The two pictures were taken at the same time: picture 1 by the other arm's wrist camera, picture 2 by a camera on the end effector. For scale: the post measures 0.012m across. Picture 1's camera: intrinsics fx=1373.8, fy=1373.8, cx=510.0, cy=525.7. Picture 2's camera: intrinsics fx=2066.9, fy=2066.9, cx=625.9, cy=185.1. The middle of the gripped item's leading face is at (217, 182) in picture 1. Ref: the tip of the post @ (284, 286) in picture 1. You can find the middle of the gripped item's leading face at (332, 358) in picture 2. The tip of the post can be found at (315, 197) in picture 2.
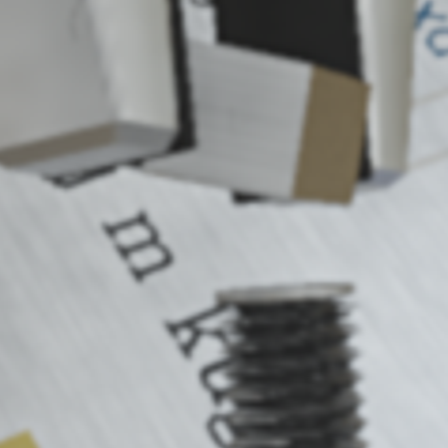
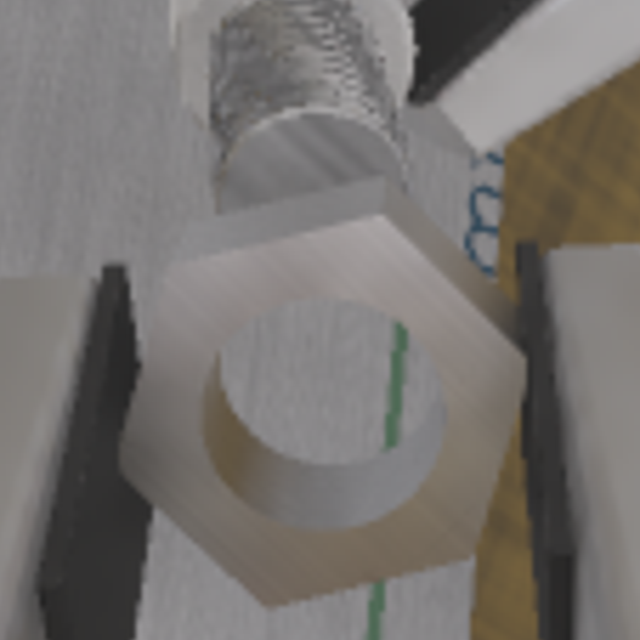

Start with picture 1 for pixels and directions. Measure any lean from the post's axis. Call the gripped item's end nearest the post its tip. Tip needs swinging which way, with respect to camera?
Toward the camera.
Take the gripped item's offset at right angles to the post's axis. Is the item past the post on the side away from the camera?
Yes
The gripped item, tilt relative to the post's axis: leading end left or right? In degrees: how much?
14° left
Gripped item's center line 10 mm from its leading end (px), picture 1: (236, 57)
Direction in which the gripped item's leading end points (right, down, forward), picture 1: [-0.20, 0.95, 0.24]
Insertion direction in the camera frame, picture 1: [0.06, 0.98, 0.21]
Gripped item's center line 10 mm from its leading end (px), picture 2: (324, 414)
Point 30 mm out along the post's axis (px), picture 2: (357, 478)
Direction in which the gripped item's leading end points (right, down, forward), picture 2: [-0.10, -0.21, 0.97]
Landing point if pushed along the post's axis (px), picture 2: (322, 287)
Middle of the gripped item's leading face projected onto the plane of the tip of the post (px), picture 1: (228, 288)
